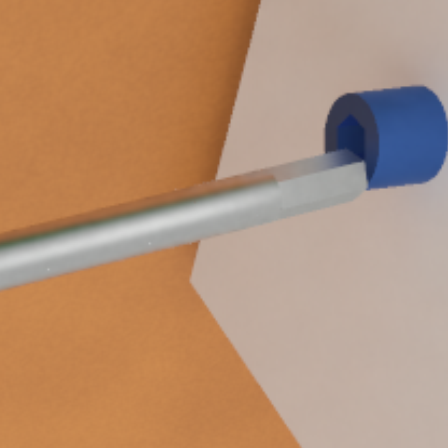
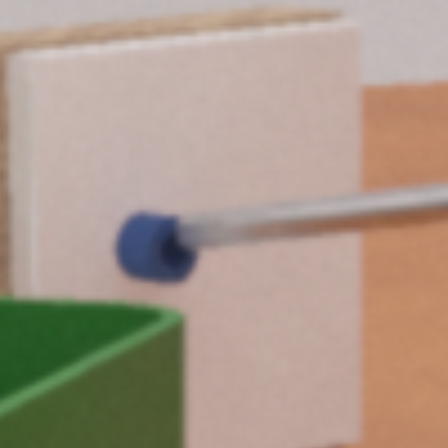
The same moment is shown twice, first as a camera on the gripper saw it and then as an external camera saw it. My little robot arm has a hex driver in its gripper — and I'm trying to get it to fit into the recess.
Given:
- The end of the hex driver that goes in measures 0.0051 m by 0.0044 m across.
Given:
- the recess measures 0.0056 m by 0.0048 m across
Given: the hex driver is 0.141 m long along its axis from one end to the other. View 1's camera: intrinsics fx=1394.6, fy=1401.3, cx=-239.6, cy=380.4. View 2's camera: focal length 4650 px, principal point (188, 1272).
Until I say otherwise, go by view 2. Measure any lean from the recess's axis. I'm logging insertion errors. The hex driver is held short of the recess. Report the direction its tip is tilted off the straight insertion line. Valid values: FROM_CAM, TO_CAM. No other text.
FROM_CAM
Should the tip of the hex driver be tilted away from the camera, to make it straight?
No
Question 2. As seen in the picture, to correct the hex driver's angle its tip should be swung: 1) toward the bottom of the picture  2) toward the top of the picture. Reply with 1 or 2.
2
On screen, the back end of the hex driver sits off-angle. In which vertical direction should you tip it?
Down
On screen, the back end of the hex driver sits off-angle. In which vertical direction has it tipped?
Up
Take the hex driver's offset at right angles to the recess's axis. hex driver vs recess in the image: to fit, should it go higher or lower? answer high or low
low
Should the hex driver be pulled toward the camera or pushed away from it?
pulled
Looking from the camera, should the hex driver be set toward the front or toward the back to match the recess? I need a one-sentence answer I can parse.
It should be set toward the front.
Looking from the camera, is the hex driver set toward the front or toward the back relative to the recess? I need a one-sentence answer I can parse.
It is set toward the back.
